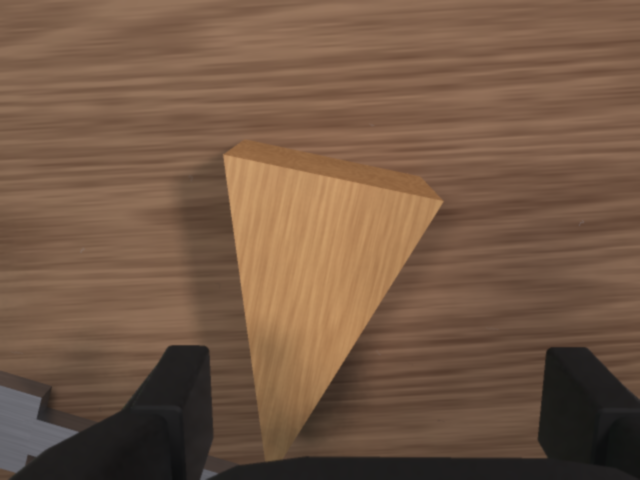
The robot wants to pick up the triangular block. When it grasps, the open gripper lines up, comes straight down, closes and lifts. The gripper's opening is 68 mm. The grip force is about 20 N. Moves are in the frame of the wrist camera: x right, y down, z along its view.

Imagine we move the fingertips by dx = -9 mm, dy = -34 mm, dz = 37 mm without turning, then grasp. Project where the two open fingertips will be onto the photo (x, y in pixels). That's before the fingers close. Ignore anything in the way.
(203, 231) and (459, 232)

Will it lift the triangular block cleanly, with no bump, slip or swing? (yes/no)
no

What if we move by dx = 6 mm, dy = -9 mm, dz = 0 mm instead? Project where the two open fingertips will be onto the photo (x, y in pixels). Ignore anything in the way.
(241, 348) and (570, 350)
